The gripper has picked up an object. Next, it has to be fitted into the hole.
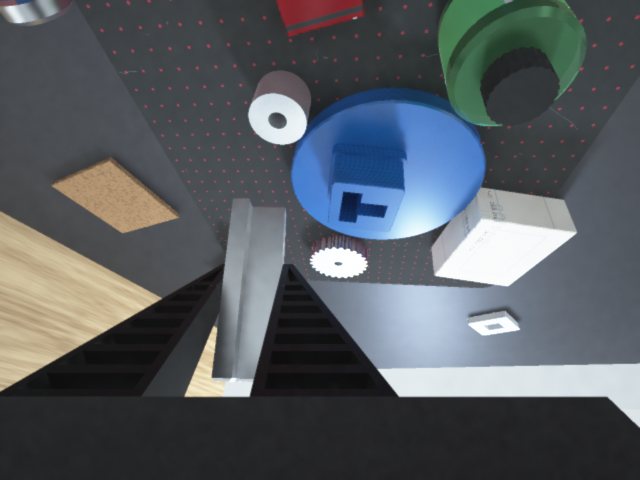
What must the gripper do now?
Swing the object's tail end 6° to the left and 11° toward the viewer, pivoting on its tip. Move the object 50.1 mm to the right and 18.4 mm away from the viewer. Then guide it straight in.
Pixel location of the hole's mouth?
(363, 209)
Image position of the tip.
(262, 209)
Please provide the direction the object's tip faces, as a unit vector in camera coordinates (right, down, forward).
[0.01, -0.92, 0.38]
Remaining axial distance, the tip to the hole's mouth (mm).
23.9 mm
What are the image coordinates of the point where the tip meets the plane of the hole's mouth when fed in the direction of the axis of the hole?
(271, 172)
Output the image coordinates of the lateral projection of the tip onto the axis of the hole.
(361, 245)
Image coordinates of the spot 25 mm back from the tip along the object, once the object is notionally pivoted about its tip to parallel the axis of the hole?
(250, 254)
